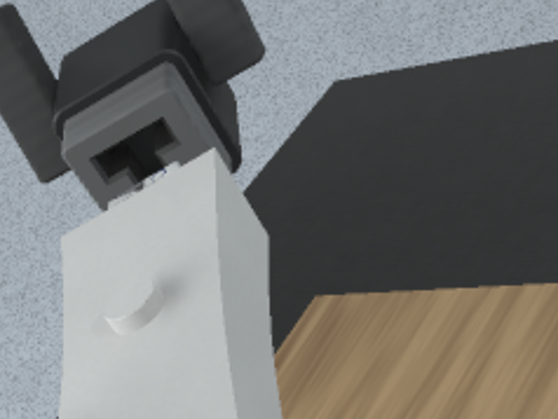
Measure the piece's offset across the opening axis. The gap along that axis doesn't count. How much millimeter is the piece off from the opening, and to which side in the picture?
1.8 mm to the right
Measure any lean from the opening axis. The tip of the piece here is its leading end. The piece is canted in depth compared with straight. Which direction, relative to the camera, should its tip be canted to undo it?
Toward the camera
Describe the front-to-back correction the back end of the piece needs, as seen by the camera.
Leaning away from the camera
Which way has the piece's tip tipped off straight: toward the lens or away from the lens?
Away from the lens, by 5°.
